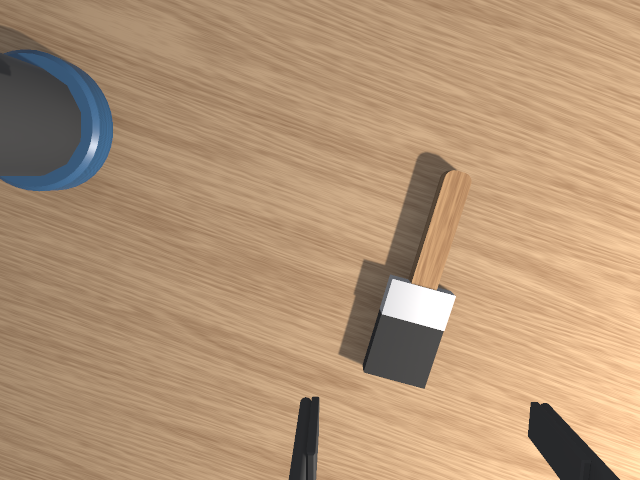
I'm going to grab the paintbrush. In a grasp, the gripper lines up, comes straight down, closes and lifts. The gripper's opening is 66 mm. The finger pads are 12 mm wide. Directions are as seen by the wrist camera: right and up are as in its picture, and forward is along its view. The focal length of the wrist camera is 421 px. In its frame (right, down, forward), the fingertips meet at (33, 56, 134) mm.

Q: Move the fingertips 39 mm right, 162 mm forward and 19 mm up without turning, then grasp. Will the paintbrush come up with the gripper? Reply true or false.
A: true
